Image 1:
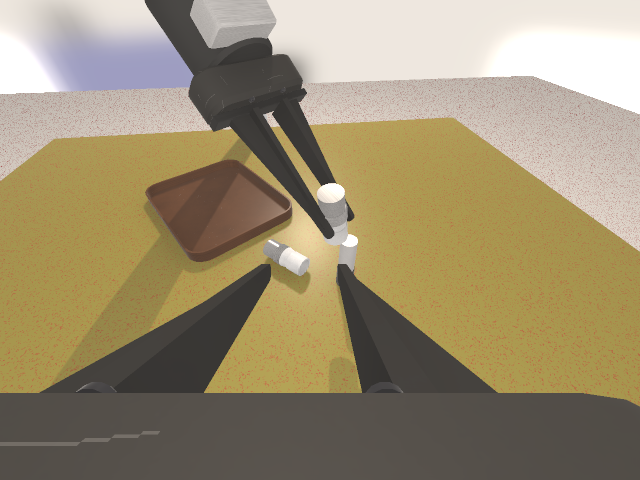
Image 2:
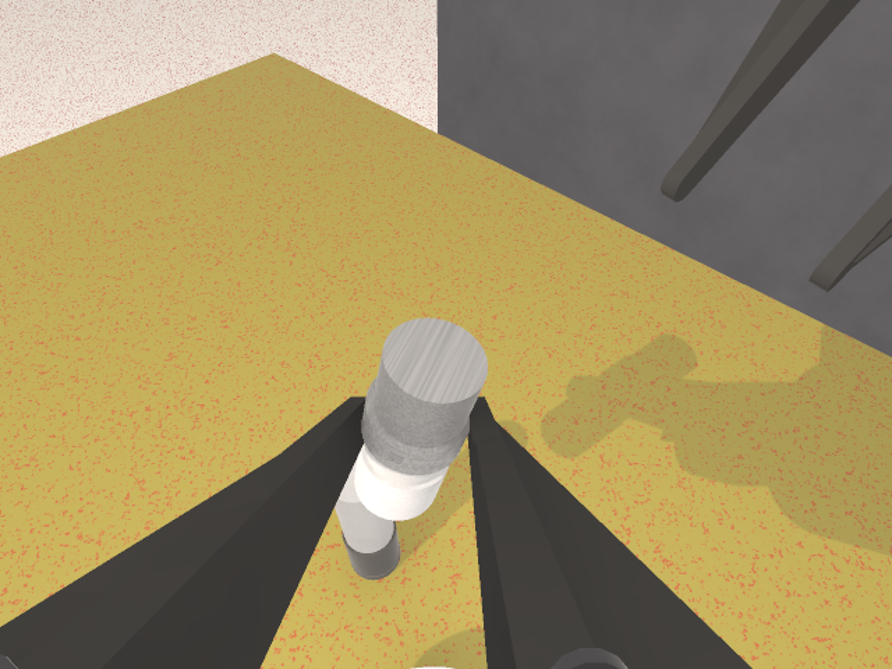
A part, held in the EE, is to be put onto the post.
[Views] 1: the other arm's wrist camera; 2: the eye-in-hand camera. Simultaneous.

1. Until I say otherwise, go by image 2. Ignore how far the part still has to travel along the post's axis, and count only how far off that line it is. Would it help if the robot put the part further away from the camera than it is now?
Yes

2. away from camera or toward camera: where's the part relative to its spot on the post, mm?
toward camera, 11.6 mm

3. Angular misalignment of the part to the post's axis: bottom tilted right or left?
Left

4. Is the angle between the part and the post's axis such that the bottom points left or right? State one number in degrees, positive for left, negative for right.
11
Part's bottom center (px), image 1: (335, 235)
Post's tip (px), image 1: (349, 240)
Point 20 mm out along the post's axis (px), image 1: (350, 226)
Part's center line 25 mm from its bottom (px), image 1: (333, 219)
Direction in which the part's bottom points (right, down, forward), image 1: [0.12, 0.59, 0.80]
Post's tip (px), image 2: (355, 475)
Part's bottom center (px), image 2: (396, 480)
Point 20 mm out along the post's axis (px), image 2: (347, 443)
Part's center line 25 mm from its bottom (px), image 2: (410, 437)
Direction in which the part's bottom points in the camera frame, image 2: [-0.22, 0.63, 0.75]
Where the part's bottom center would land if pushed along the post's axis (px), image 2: (399, 499)
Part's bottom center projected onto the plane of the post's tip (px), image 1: (334, 244)
